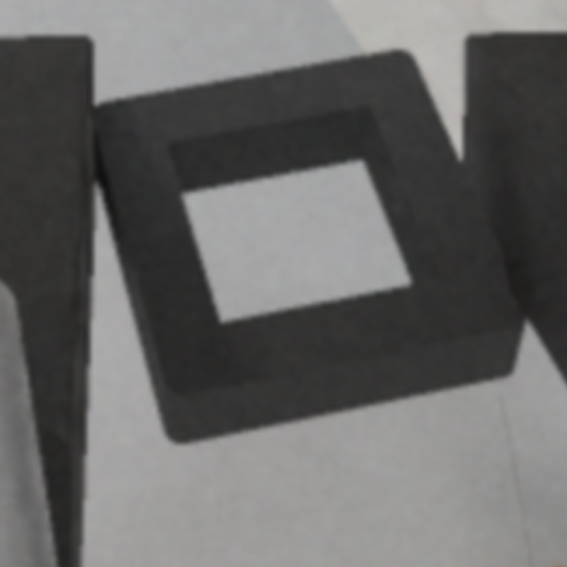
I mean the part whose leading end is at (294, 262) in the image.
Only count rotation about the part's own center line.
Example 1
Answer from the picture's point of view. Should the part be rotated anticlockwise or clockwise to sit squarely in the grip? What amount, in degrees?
12° clockwise

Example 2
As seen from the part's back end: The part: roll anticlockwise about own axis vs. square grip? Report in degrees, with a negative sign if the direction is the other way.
12

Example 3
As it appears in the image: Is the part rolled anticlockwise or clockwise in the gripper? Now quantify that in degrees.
12° anticlockwise

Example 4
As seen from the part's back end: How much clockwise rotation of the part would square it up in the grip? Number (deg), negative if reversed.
12
